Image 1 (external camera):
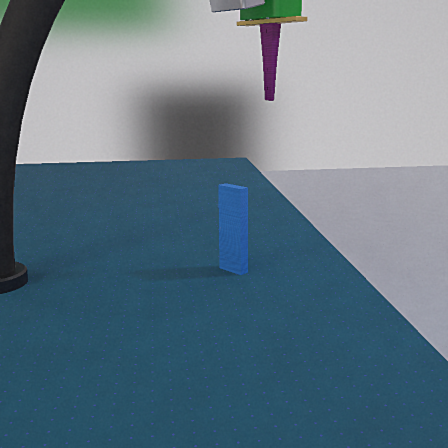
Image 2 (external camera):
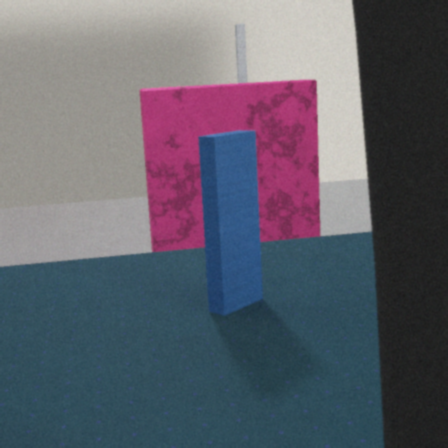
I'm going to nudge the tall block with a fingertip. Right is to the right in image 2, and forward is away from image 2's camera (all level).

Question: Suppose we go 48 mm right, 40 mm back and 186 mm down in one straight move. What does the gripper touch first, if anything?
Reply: The tall block
